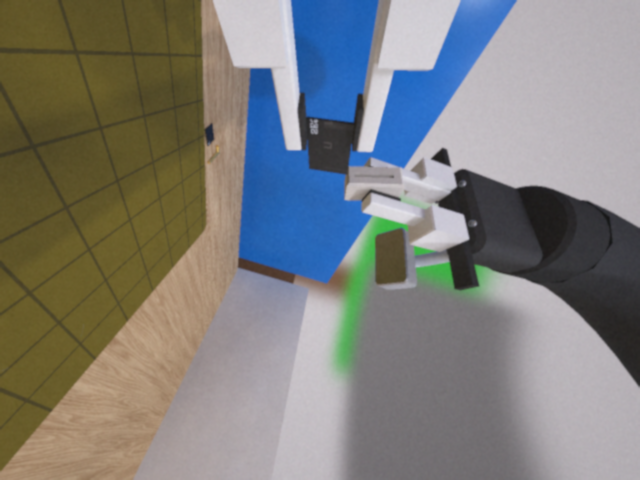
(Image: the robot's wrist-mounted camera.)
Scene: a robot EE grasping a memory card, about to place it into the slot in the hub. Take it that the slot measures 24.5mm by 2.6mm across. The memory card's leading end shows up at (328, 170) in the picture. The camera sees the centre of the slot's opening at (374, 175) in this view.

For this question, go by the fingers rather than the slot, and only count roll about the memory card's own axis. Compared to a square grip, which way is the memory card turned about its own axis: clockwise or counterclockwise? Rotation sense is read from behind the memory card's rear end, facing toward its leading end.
clockwise

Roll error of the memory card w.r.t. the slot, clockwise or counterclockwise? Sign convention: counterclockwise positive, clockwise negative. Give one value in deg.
-10

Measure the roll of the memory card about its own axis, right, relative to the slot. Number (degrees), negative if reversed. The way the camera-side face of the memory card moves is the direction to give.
-10

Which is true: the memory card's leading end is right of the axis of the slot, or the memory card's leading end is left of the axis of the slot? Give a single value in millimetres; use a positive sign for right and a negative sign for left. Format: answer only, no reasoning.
-28.5

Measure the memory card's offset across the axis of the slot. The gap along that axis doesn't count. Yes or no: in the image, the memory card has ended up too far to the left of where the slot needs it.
Yes

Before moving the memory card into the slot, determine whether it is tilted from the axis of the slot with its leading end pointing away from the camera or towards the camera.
towards

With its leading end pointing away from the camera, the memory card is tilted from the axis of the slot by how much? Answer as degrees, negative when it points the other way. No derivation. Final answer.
-4
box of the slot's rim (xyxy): [354, 173, 393, 177]
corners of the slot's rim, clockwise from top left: (354, 173), (393, 174), (393, 177), (354, 176)
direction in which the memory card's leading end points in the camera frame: [0.01, 0.49, 0.87]
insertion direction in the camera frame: [0.01, 0.43, 0.91]
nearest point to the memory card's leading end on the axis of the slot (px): (374, 173)
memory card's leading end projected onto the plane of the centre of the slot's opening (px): (328, 173)
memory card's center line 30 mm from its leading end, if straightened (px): (329, 127)
